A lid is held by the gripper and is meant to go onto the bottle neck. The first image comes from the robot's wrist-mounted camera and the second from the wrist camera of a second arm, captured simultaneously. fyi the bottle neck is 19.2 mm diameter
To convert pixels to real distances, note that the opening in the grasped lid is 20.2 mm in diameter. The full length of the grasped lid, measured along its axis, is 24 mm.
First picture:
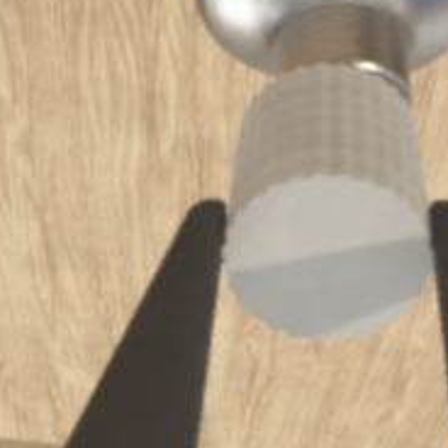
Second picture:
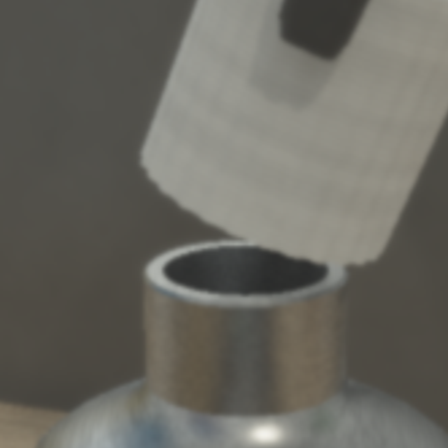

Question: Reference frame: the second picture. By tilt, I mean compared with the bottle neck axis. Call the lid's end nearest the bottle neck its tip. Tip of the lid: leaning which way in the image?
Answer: Left
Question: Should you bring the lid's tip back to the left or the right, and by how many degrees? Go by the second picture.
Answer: The right, 21°
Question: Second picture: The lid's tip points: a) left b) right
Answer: a
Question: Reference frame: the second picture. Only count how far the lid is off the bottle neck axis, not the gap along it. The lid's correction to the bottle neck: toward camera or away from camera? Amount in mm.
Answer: Toward camera, 2 mm.
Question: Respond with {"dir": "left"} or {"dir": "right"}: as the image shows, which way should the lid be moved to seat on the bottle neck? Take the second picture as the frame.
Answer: {"dir": "left"}
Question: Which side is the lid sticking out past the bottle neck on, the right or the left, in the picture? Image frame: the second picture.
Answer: right
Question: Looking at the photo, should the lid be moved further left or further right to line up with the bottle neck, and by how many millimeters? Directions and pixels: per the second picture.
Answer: Further left, 2 mm
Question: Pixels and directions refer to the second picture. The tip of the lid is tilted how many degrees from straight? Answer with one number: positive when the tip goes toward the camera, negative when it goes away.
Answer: -5°
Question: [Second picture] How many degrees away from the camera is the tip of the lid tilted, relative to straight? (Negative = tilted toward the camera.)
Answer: 5°
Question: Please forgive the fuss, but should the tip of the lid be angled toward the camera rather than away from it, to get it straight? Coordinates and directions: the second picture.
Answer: Yes
